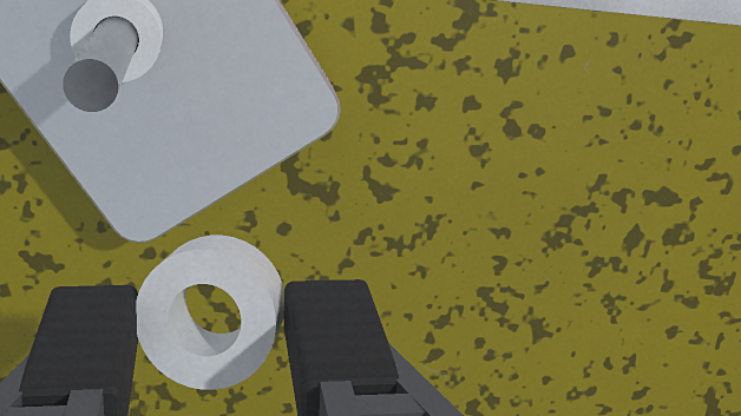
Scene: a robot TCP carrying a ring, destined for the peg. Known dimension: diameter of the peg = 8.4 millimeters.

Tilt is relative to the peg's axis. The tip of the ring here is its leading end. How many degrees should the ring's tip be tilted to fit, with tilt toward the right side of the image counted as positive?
-15°

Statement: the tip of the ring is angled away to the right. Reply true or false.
true

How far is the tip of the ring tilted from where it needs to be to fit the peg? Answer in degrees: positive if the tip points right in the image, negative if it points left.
+15°

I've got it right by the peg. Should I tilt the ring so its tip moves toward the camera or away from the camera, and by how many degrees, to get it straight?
Tip toward the camera, 9°

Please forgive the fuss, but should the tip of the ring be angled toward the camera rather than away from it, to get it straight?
Yes

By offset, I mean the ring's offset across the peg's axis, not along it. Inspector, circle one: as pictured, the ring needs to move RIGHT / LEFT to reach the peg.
Left

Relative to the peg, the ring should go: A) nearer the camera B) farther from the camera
A

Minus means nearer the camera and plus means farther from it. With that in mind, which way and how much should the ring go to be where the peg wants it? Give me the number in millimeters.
-16.9 mm

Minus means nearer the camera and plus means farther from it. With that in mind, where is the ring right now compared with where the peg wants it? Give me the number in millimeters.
+16.9 mm
